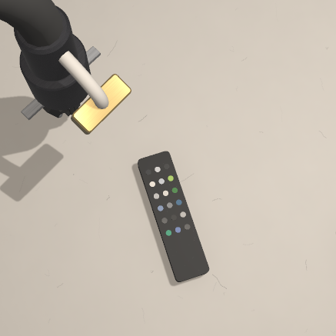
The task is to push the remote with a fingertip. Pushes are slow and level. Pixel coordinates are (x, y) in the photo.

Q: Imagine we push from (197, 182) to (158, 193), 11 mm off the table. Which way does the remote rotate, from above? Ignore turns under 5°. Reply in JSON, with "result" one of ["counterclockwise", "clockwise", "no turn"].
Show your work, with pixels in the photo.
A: In the photo, it goes mostly left.
The center of mass is at (172, 215).
The push's line passes above the center of mass.
Pushing left, above the center of mass, turns it counterclockwise.
Answer: {"result": "counterclockwise"}
